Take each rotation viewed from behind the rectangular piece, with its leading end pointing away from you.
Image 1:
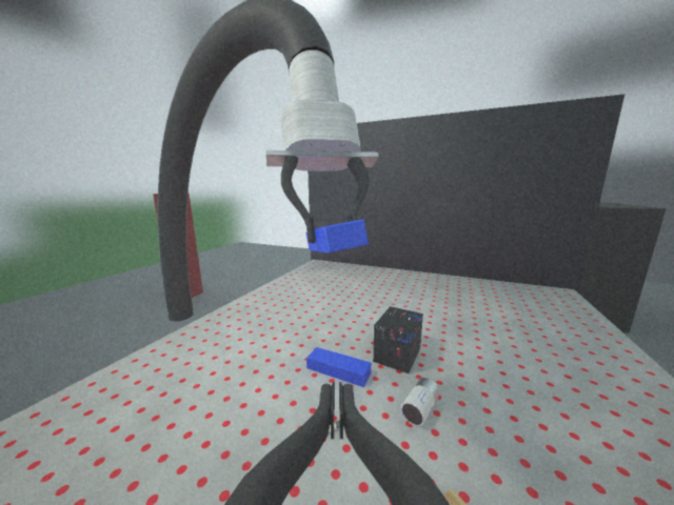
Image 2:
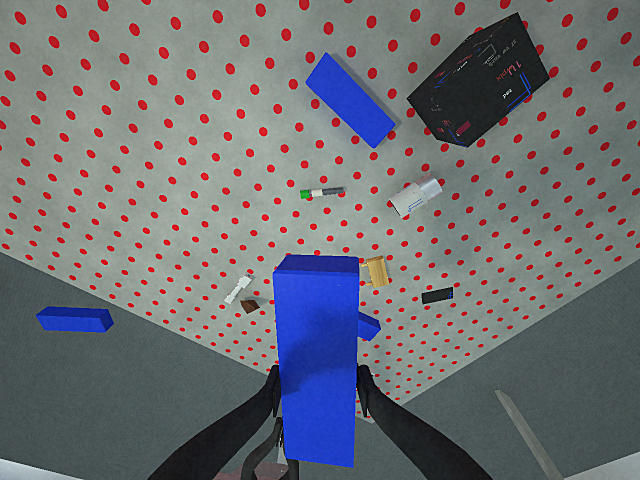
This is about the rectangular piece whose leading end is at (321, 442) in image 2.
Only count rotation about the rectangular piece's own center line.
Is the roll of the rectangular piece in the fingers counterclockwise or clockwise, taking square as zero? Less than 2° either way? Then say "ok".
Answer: clockwise
